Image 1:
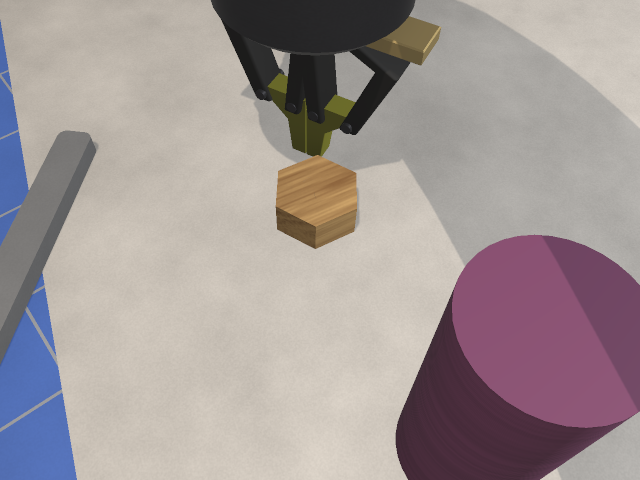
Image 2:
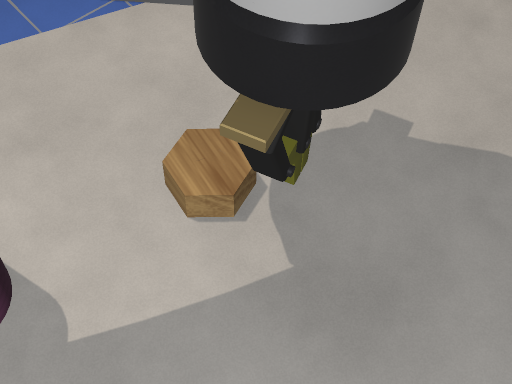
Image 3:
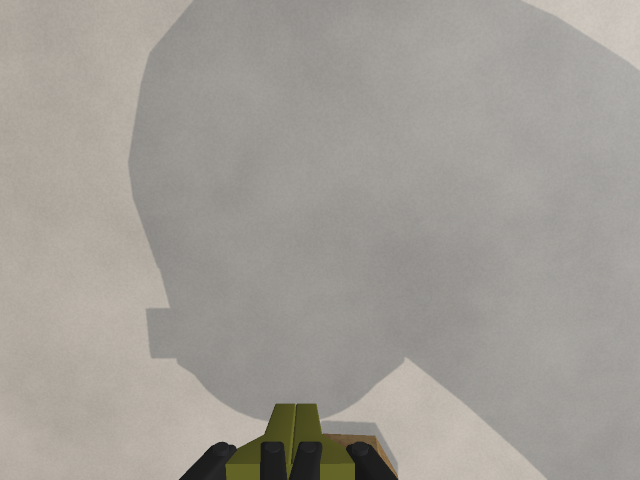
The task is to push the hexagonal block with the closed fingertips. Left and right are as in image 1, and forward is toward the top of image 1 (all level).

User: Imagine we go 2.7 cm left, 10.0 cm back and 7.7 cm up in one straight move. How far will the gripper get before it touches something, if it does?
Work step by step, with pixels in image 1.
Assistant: Path of the gripper's tip: (310, 146) to (203, 224)
Height above the table: 0.6 cm to 8.3 cm
After 0.7 cm, a finger hits the hexagonal block at (317, 155).
Answer: About 0.7 cm
